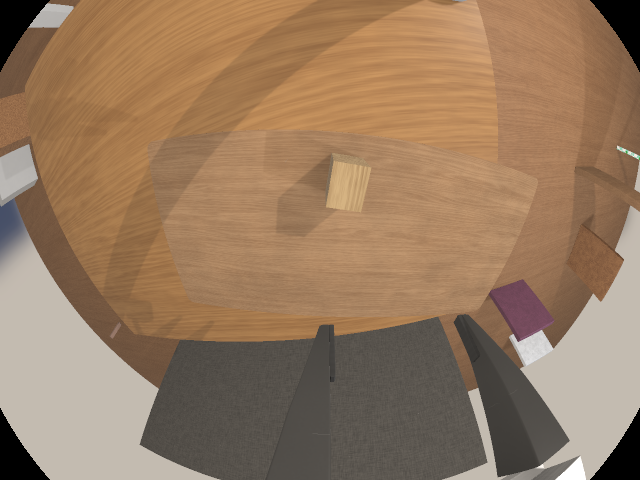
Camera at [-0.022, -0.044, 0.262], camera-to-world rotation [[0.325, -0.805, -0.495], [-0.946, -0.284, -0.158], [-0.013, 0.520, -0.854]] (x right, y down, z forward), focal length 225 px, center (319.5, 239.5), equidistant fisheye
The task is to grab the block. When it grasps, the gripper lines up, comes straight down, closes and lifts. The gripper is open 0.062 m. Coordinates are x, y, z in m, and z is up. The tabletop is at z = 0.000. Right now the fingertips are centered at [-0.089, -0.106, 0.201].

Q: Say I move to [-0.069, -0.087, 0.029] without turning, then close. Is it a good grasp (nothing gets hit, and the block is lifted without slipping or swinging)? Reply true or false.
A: true

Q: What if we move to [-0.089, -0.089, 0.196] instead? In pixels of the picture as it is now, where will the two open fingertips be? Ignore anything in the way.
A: [297, 310] and [428, 306]

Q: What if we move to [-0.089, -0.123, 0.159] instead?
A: [358, 277] and [447, 274]

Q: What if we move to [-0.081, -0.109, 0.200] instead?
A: [347, 318] and [468, 308]

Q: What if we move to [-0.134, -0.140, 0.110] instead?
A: [348, 282] and [411, 280]

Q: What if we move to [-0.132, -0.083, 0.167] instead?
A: [276, 314] and [369, 315]

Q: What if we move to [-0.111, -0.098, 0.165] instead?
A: [306, 298] and [403, 296]

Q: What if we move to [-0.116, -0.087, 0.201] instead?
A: [281, 348] and [399, 346]

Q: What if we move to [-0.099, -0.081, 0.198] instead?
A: [276, 323] and [405, 321]
